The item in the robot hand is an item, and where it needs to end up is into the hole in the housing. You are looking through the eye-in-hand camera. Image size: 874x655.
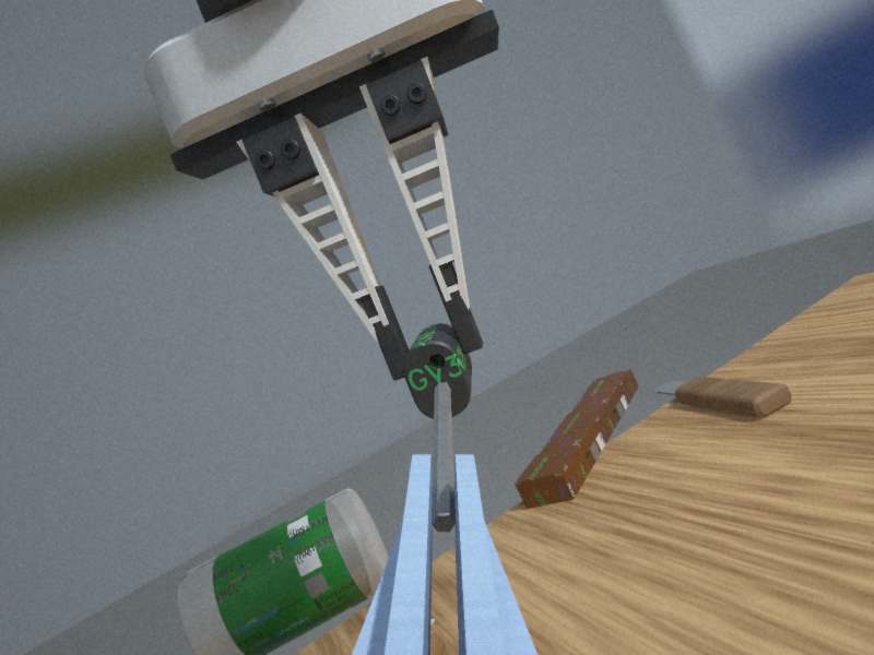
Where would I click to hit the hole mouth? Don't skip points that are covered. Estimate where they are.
(437, 361)
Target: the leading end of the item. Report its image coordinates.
(442, 388)
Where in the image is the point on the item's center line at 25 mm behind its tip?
(442, 434)
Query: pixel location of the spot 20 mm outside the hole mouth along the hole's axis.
(431, 378)
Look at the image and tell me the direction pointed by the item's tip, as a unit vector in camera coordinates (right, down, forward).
[0.01, -0.28, 0.96]
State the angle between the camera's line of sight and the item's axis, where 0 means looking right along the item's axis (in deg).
22
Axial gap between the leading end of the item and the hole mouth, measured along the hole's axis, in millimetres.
Can't tell exactly from nearly end-on: roughly 9 to 26 mm. A side view would settle it.
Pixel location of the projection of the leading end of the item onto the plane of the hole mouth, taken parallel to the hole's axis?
(445, 375)
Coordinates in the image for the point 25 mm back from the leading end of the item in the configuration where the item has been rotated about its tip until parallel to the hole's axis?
(435, 418)
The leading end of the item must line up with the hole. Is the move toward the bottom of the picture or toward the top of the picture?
Up
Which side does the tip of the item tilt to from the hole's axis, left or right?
Left
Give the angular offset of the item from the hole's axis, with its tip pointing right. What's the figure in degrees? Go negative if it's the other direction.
-3
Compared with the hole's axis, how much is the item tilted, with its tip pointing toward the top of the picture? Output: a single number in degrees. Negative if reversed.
8
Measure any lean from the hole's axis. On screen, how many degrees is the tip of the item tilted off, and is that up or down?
8°, up
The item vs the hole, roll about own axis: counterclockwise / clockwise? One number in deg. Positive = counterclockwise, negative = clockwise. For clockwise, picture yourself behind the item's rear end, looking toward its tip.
-22
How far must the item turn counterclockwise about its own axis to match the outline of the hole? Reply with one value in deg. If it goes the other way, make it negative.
22
